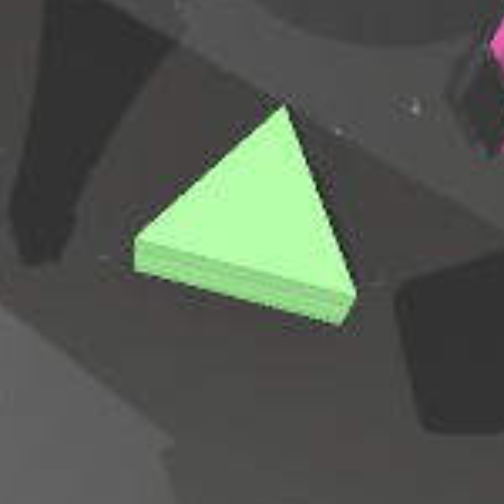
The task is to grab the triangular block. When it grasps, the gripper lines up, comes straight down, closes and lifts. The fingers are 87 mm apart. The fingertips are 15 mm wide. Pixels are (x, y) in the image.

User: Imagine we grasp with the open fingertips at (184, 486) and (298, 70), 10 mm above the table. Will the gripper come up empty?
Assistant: No
